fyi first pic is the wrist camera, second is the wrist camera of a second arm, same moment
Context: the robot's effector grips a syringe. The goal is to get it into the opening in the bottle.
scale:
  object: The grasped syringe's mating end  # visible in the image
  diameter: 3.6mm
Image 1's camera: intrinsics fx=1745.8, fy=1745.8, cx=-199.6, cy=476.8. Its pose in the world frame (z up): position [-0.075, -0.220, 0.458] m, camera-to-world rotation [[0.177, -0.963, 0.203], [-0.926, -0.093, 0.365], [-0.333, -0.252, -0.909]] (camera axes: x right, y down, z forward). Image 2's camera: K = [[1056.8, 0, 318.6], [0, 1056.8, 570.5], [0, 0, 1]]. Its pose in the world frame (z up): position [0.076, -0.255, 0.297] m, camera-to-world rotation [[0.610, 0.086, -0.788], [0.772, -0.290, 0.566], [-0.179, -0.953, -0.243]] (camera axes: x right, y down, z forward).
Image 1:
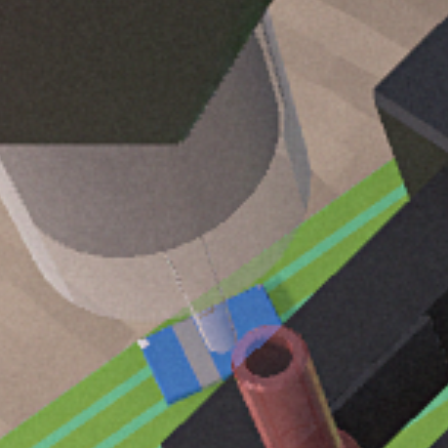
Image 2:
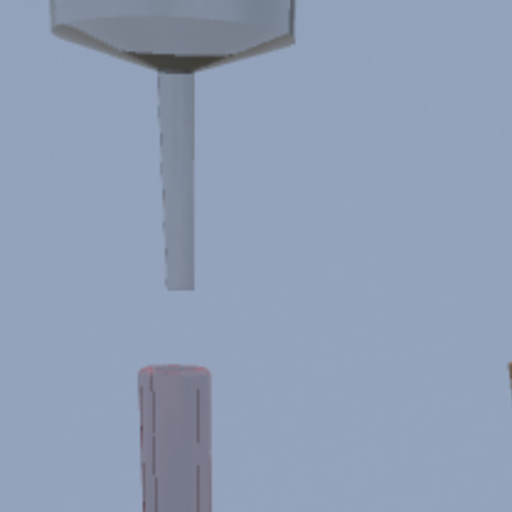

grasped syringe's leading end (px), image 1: [221, 339]
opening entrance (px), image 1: [268, 355]
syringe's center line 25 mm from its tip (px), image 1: [160, 187]
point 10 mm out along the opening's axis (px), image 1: [247, 304]
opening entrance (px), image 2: [174, 368]
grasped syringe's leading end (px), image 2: [180, 288]
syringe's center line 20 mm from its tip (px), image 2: [175, 77]
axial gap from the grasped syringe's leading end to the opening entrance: 8 mm
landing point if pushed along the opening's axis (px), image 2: [182, 364]
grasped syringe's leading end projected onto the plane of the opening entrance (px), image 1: [238, 378]
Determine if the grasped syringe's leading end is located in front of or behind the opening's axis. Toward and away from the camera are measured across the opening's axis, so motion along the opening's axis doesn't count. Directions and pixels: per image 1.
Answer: in front
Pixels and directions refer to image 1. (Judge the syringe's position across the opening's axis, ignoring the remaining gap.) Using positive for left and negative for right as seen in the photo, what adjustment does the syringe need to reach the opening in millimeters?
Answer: -3 mm
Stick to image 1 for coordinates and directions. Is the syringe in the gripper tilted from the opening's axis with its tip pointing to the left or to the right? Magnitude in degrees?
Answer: left, 1°
